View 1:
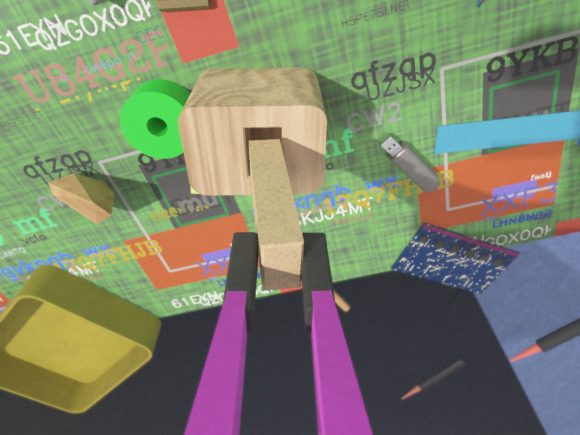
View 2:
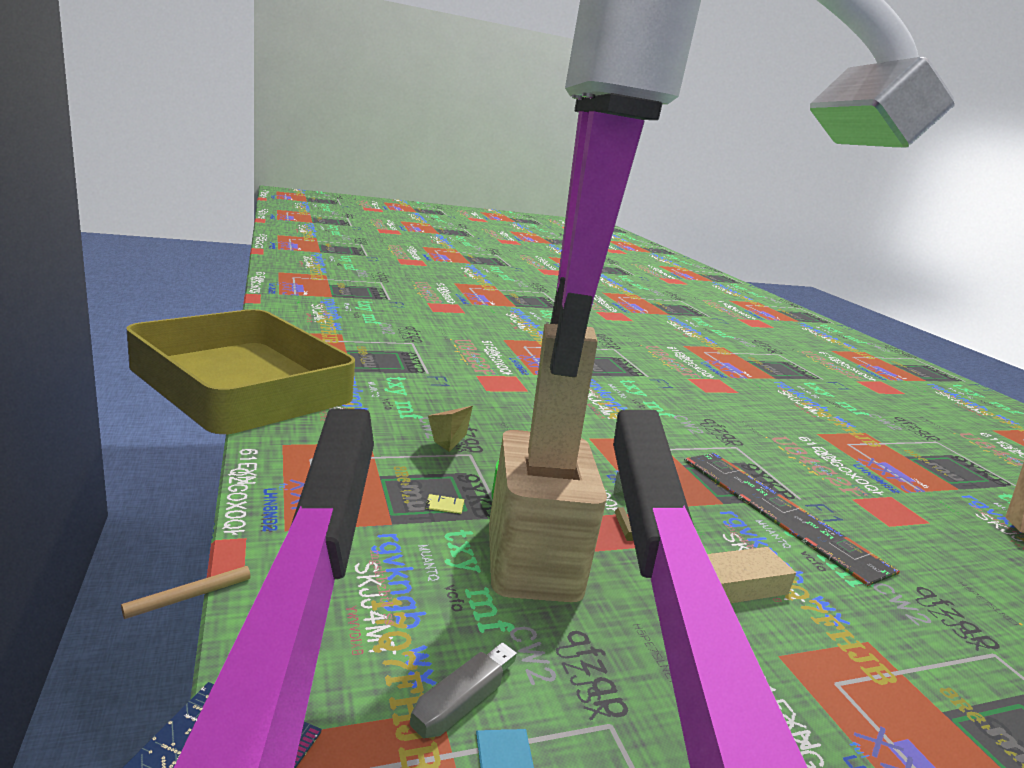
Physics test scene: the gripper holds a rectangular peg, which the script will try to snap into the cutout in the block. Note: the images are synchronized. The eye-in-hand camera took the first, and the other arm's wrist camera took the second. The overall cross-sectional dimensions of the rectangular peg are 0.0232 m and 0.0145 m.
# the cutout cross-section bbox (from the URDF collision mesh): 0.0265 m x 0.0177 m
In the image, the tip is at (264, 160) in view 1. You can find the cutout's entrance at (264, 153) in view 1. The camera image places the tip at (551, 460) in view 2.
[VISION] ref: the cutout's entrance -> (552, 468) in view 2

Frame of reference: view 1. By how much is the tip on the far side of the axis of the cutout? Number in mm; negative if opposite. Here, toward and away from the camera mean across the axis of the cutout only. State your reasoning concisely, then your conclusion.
View 1: tip at (264, 160), cutout at (264, 153)
View 2: tip at (551, 460), cutout at (552, 468)
Let g be the gap along the axis, d the offset away from view 1's camera, and s the offset to the right in view 1
s ≈ 0.2 mm
In view 1 it looks 3.3 mm out along the axis: 0.47 g + 0.88 d = 3.3
In view 2 it looks 3.6 mm out along the axis: 0.88 g - 0.05 d - 0.47 s = 3.6
Solving: g = 4.3 mm, d = 1.5 mm
Final answer: 1.5
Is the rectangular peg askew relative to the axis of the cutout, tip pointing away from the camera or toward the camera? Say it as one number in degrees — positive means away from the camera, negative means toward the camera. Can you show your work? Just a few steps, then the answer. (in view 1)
Tip at (264, 160)
50 mm back along its center line: (275, 227)
If it were straight, that would be at (260, 223)
The difference has a component of 4.2 px away from the camera
At about 2.02 px/mm, that's 4.2 / 2.02 = 2.1 mm
Its rear end leans asin(2.1 / 50) = 2° that way, so its tip points toward the camera
Final answer: -2
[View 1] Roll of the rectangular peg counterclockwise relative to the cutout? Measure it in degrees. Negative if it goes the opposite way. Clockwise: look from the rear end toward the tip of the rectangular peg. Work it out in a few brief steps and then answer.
Across its tip, its midline runs from (251, 160) to (277, 159)
Matched to the cutout, that would run from (251, 161) to (277, 159)
So it's rolled about 2° clockwise
Final answer: -2
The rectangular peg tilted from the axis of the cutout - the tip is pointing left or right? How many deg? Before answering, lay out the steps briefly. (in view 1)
Tip at (264, 160)
50 mm back along its center line: (275, 227)
If it were straight, that would be at (260, 223)
The difference has a component of 15.7 px right
At about 2.57 px/mm, that's 15.7 / 2.57 = 6.1 mm
Its rear end leans asin(6.1 / 50) = 7° that way, so its tip points left
Final answer: Left, 7°
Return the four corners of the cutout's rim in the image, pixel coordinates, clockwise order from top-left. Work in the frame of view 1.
(244, 128), (282, 128), (283, 176), (248, 176)
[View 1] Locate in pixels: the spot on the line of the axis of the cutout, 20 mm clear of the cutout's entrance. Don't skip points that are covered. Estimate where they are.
(263, 174)
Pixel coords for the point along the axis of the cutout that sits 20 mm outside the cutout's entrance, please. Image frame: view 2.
(559, 433)
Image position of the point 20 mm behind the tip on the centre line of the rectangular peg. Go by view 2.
(556, 427)
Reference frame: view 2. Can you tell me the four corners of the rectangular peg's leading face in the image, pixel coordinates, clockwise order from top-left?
(529, 451), (571, 454), (573, 469), (530, 466)
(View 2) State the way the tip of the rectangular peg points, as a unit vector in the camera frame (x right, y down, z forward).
[-0.10, 0.87, 0.48]
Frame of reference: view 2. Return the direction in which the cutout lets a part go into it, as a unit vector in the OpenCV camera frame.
[-0.14, 0.92, 0.37]
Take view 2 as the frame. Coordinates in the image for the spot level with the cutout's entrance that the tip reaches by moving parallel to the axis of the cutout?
(549, 467)
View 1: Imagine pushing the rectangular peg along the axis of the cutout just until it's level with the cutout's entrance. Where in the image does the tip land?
(264, 156)
